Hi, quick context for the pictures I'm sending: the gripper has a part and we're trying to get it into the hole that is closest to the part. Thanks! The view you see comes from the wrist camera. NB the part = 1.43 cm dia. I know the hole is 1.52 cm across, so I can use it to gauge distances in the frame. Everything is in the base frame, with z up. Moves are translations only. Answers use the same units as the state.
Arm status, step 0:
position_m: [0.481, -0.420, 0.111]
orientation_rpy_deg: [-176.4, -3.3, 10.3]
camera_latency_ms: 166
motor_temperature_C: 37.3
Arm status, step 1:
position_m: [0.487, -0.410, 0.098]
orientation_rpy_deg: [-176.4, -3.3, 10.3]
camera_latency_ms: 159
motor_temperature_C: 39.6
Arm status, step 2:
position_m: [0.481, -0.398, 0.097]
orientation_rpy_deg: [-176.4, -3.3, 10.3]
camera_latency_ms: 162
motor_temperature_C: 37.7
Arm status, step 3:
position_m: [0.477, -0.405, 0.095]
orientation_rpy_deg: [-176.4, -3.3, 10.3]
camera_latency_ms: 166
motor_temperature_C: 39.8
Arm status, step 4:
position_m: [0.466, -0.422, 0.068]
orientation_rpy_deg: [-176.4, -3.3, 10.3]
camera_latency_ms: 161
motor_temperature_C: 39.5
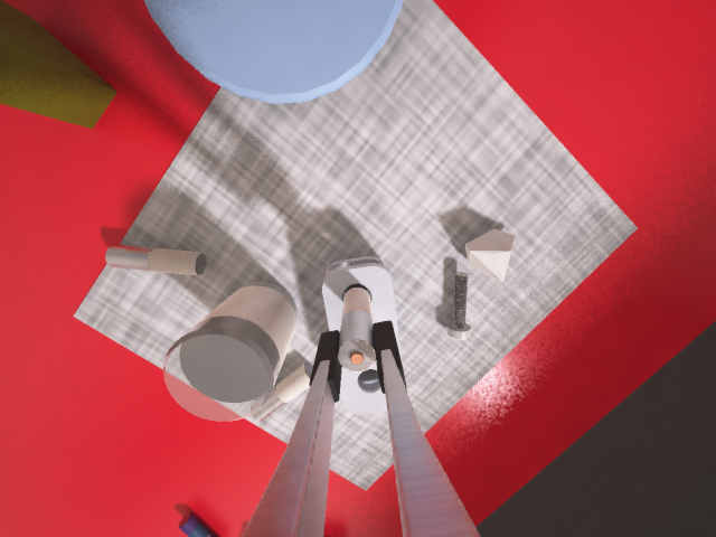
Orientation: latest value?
[-176.4, -3.3, 10.3]
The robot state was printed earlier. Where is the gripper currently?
[0.466, -0.422, 0.068]
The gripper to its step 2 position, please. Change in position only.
[0.015, 0.024, 0.029]
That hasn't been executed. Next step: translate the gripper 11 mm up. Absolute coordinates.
[0.466, -0.422, 0.079]
